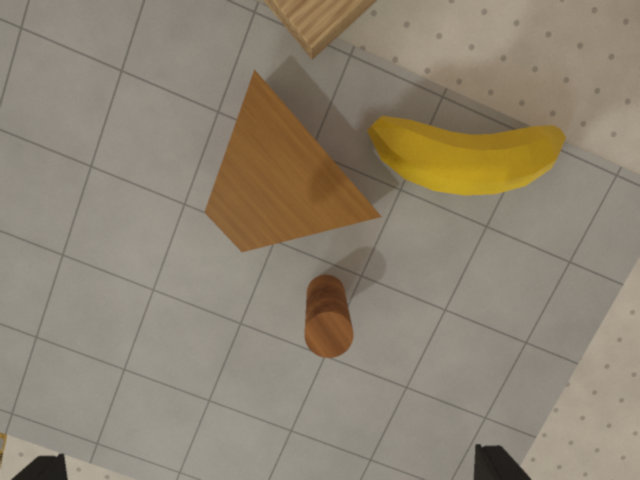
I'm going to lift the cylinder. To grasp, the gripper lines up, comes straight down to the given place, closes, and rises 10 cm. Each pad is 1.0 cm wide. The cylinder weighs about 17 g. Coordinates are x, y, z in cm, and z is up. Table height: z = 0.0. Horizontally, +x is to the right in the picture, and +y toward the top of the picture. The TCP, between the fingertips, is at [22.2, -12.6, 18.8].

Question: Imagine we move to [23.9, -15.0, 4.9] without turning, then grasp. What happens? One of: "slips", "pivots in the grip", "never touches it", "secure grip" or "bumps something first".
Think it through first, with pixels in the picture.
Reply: Open fingertips: [248, 325] and [411, 321]
Their height above the table: 4.9 cm
Way in: clear.
The fingers overlap it by 1.5 cm from their tips.
Width at the pads: 2.3 cm
Once gripped, the pads press on it head-on.
Weight: about 17 g
Center of mass: [327, 311], 0.0 cm horizontally from the middle of where it's gripped
The pads can hold that.
Answer: secure grip
